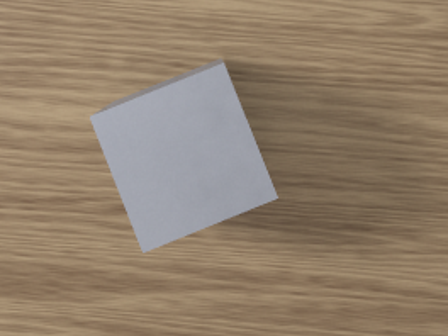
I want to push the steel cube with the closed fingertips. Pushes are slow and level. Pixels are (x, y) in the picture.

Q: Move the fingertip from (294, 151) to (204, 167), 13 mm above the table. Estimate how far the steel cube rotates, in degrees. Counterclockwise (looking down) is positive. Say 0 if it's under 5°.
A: -26

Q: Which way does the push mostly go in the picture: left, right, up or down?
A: left
